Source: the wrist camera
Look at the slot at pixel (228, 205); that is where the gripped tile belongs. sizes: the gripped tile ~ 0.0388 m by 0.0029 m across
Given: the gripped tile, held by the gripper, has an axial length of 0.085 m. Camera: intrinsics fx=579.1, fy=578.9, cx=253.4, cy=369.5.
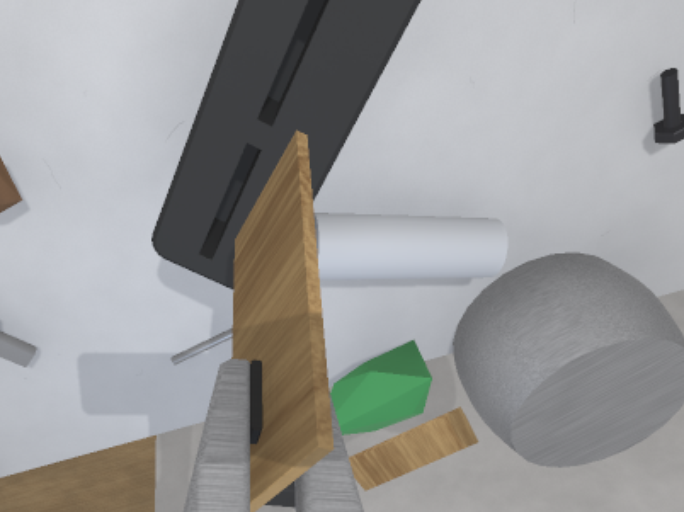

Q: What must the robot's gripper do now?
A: Swing the gripped tile's back end 11° left and 18° to the near side, pivoting on its tip. Shift the gripped tile 10 mm left and 18 mm to the far side. Then slide it straight in.

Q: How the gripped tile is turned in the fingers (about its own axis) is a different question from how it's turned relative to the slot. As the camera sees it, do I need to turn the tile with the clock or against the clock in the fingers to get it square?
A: against

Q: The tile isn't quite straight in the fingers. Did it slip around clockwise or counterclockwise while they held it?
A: It slipped around clockwise, 16 degrees.

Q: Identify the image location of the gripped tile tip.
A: (267, 191)

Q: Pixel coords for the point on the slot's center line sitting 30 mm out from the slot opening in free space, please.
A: (213, 243)

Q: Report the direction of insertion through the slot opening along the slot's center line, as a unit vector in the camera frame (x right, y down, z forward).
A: [0.10, -0.59, 0.80]

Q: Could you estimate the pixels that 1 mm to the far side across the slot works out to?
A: 3.0

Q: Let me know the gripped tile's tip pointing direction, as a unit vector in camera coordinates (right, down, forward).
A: [0.00, -0.83, 0.56]

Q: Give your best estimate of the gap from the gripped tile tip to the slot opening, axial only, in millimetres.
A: 27 mm

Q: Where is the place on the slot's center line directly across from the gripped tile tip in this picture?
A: (215, 240)

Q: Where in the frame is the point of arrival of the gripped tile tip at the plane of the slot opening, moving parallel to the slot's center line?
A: (274, 161)

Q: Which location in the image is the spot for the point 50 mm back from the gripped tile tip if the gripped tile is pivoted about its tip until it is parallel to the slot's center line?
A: (247, 277)
